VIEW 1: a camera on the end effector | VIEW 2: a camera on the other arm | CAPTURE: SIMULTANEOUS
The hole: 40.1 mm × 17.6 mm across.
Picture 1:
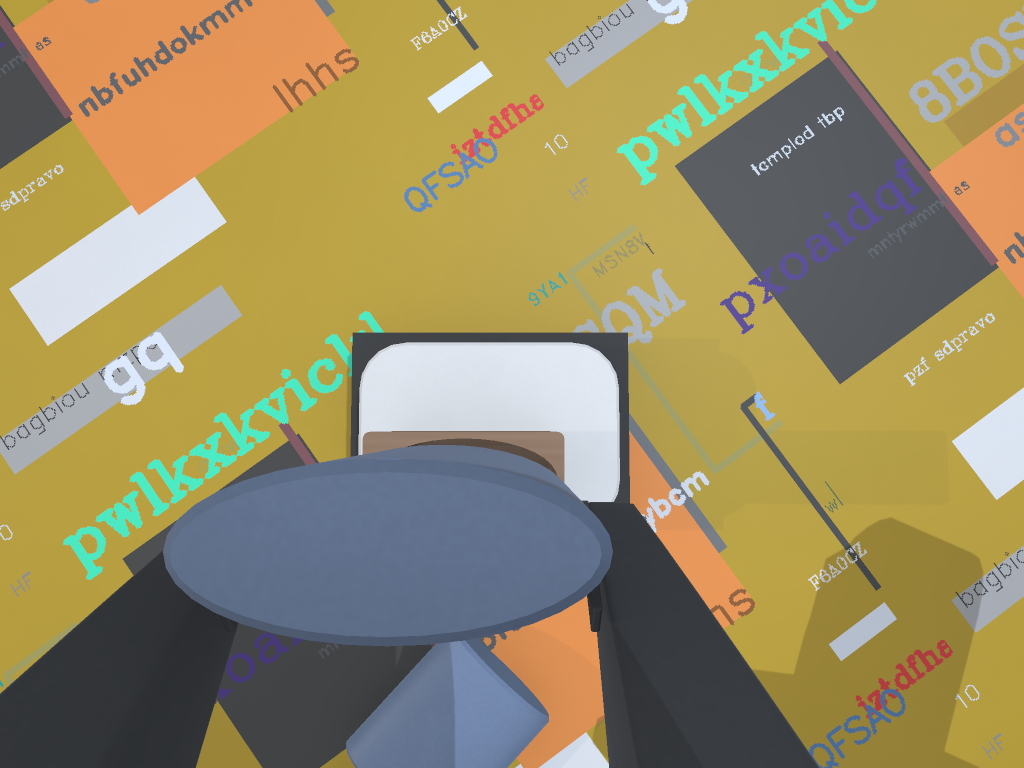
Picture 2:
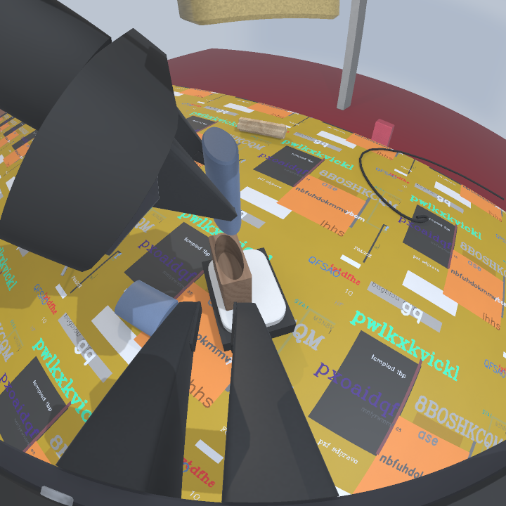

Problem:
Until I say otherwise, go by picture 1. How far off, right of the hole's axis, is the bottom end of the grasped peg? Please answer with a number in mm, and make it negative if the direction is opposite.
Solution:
0

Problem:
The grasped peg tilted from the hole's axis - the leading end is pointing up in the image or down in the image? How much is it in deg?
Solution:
0°

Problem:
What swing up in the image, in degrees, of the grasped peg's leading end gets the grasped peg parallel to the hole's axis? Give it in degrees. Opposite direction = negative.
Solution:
0

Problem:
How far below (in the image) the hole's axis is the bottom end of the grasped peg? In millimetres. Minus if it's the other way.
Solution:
-1
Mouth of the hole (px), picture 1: (463, 479)
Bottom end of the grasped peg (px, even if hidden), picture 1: (442, 496)
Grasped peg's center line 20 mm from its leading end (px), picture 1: (425, 513)
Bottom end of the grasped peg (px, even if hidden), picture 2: (225, 212)
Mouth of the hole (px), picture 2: (228, 255)
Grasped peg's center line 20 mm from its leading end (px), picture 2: (222, 185)
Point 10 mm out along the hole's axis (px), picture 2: (227, 246)
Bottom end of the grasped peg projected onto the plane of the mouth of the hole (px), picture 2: (229, 255)
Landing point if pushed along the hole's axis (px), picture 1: (461, 477)
